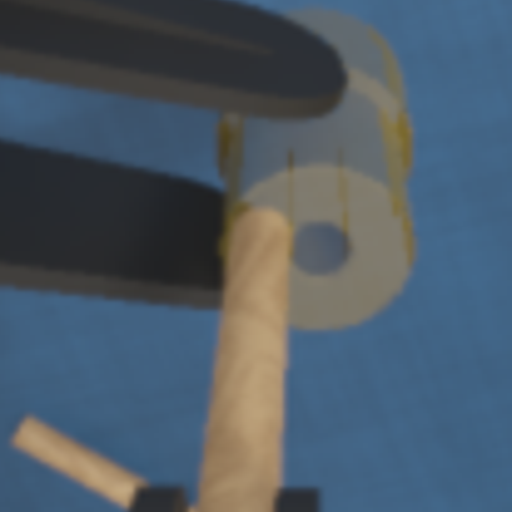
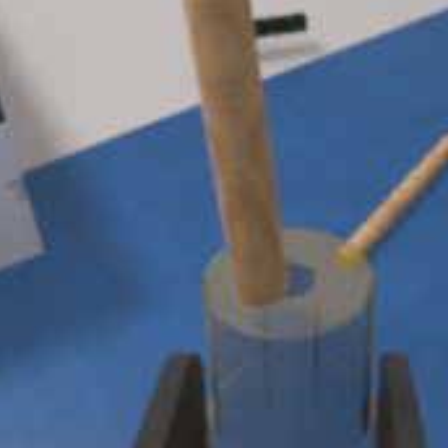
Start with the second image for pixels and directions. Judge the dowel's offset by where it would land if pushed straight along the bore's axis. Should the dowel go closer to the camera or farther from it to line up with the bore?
Farther

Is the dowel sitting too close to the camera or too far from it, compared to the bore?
Too close

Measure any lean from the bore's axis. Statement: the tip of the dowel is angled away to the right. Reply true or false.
true

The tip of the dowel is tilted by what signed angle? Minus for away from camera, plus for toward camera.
-2°

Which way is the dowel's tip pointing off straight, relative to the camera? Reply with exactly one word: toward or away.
away

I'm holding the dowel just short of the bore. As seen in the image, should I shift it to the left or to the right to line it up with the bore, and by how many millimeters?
To the right, 2.9 mm

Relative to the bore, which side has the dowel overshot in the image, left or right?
Left

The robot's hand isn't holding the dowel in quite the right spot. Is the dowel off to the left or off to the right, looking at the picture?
It's off to the left.
